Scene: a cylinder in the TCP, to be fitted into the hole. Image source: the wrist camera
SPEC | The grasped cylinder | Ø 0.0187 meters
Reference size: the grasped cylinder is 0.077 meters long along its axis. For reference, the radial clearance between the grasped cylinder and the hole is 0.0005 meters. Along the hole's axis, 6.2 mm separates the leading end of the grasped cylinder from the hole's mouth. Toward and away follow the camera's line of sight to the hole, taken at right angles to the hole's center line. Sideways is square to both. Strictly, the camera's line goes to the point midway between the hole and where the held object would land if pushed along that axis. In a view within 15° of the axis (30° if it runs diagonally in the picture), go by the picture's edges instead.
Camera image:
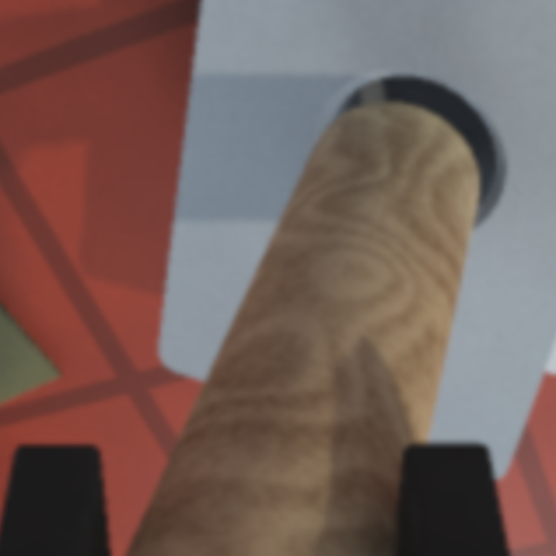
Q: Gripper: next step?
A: Tilt the cylinder's tail end 5 degrees left and 6 degrees away from the camera, pivoting on its tip. Move the cylinder 1.1 mm away from the camera. Then slide it straight in.
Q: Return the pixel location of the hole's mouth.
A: (409, 159)
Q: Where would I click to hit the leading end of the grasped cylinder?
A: (395, 175)
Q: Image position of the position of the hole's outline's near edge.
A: (445, 92)
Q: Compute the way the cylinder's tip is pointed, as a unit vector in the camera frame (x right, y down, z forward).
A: [0.24, -0.61, 0.75]
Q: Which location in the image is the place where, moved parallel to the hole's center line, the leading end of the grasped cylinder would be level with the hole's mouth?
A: (409, 149)
